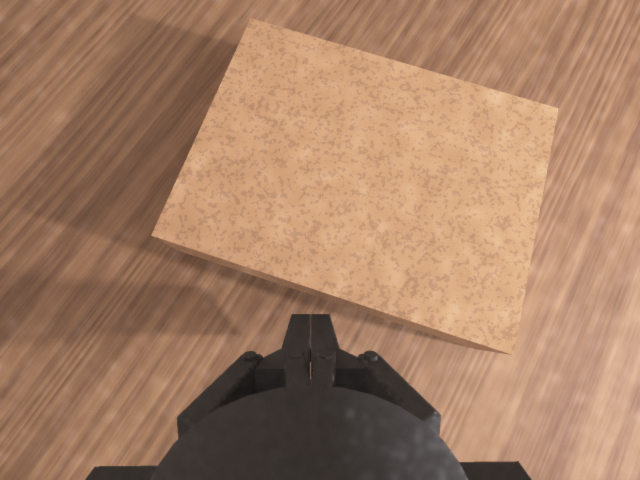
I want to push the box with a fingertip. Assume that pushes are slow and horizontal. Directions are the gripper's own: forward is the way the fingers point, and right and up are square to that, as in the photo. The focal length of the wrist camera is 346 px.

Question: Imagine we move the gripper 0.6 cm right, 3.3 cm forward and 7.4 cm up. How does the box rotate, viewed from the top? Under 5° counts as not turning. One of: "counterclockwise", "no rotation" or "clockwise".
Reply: clockwise

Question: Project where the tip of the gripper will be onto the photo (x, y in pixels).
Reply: (322, 173)

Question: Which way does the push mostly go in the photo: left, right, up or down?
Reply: up

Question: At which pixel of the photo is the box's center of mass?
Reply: (362, 182)

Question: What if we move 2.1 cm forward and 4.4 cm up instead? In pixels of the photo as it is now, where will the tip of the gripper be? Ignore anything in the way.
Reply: (311, 234)

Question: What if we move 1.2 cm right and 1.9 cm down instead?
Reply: (336, 372)

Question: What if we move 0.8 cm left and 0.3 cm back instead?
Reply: (291, 338)

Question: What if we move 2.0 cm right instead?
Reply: (353, 335)
